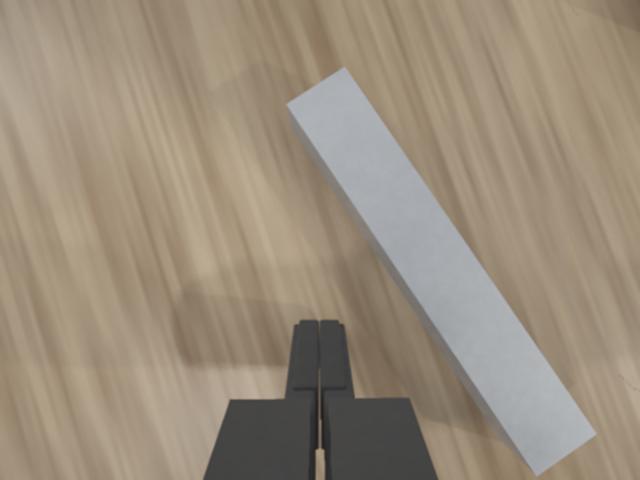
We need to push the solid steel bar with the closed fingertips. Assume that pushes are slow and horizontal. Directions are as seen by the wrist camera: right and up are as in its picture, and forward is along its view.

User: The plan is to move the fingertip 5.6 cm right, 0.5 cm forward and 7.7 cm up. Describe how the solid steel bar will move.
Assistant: It slides, and turns clockwise by about 40° (seen from above).

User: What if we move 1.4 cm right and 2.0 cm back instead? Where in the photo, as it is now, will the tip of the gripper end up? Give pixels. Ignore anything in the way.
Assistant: [367, 365]

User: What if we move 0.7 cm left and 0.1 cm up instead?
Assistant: [297, 341]

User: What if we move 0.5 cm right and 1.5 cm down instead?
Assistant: [333, 389]
